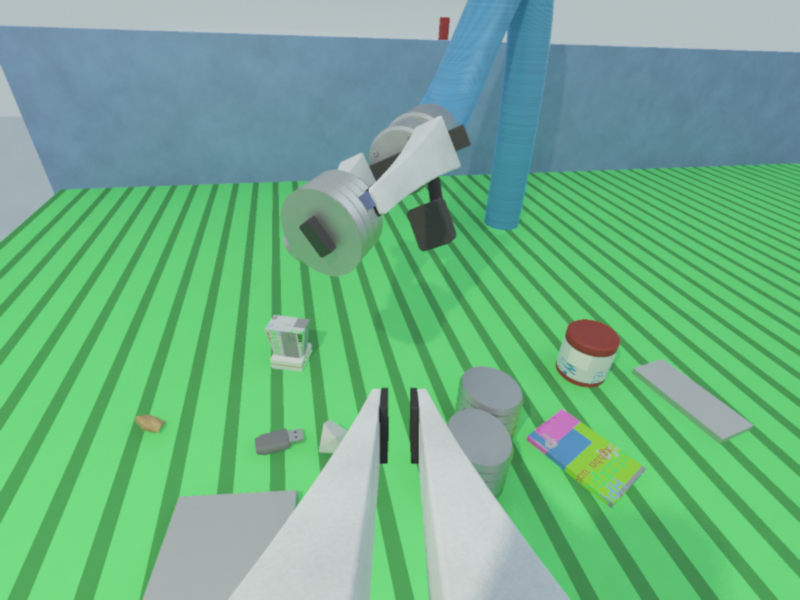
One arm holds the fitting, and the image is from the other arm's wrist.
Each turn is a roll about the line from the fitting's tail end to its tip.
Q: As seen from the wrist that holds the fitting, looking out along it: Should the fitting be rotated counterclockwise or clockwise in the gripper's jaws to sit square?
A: counterclockwise
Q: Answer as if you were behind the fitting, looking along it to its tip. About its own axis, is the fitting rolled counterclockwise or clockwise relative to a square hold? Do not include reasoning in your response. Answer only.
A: clockwise
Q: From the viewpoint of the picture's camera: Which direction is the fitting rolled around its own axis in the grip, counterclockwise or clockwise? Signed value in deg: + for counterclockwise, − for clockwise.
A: 8.4
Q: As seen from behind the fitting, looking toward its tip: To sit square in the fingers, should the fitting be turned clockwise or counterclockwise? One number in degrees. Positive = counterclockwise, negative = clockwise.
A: 8.4
